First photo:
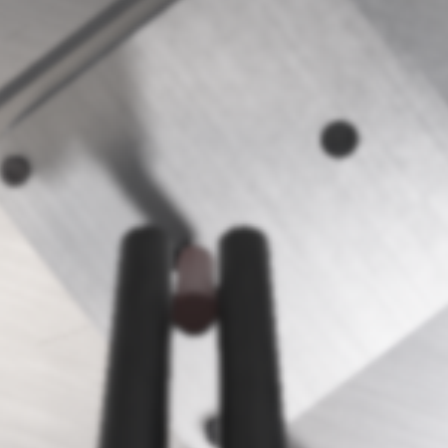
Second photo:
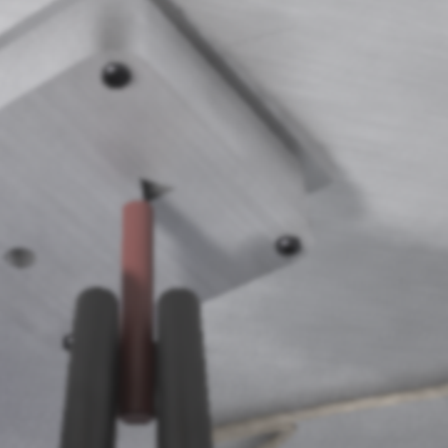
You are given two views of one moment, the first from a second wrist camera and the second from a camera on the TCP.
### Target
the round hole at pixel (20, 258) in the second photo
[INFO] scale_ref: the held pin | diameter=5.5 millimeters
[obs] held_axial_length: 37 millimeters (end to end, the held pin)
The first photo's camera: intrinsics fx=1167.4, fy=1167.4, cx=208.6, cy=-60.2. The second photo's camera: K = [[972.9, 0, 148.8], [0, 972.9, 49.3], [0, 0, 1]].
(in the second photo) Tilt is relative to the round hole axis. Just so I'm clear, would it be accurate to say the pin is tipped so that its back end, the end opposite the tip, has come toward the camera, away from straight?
No
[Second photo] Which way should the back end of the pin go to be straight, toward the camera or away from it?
Toward the camera, by 9.3°.
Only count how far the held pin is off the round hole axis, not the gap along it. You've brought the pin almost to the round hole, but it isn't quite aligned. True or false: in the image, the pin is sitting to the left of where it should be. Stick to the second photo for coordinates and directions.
False
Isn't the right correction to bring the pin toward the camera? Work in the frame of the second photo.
No
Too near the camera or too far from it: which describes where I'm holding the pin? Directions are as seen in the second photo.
Too near the camera.
